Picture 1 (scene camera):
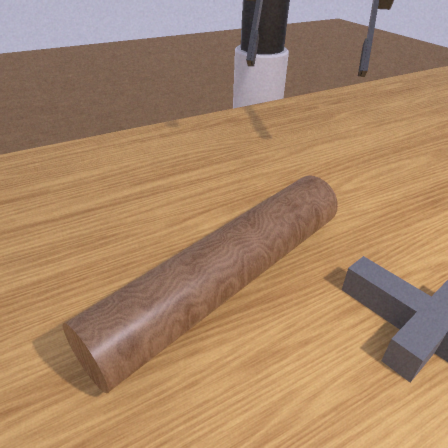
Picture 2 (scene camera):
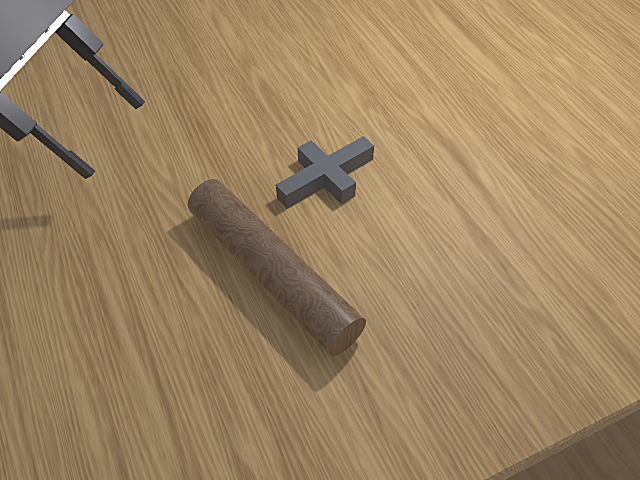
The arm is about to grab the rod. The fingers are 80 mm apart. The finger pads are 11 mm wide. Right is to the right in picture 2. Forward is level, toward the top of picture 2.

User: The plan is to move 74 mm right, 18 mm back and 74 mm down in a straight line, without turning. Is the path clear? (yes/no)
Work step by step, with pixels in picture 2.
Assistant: Path of the gripper's tip: (116, 138) to (215, 212)
Height above the table: 100 mm to 26 mm
Nothing is in the way.
Answer: yes
